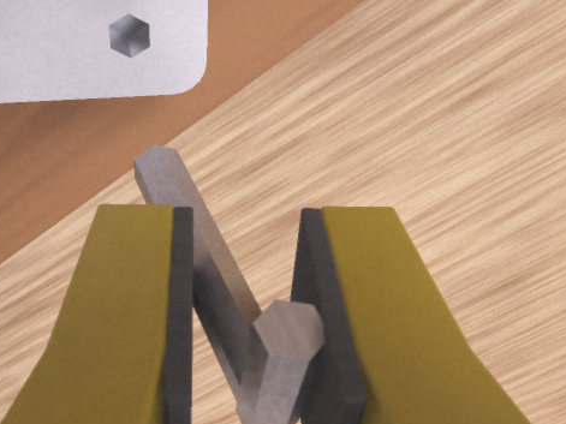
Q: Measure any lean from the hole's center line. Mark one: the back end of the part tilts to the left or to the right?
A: right

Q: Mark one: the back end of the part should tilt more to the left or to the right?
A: left

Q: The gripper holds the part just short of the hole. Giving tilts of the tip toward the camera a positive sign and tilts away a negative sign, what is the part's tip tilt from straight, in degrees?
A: +9.4°

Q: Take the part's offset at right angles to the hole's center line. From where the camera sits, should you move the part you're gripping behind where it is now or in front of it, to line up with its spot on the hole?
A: In front

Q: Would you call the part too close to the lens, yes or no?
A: No

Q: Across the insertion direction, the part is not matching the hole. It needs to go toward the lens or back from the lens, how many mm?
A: Toward the lens, 4.1 mm.

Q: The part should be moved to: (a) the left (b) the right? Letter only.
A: a

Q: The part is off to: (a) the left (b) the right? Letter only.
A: b
